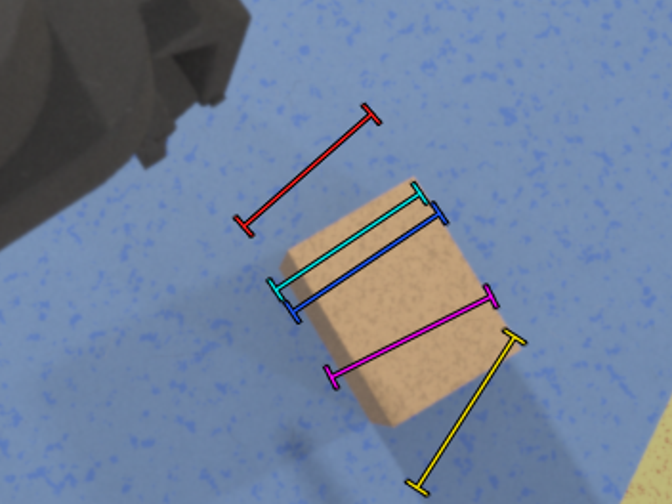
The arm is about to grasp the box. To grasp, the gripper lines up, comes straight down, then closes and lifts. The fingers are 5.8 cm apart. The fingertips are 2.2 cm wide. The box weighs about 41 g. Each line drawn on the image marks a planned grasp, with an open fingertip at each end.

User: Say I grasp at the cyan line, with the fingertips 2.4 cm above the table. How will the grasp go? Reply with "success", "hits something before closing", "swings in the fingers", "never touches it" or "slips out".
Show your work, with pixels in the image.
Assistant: Open fingertips: [275, 289] and [419, 193]
Way in: clear.
The fingers overlap it by 3.6 cm from their tips.
Width at the pads: 4.5 cm
Once gripped, the pads press on it head-on.
Weight: about 41 g
Center of mass: [391, 305], 2.6 cm horizontally from the middle of where it's gripped
The pads can hold that.
Answer: success
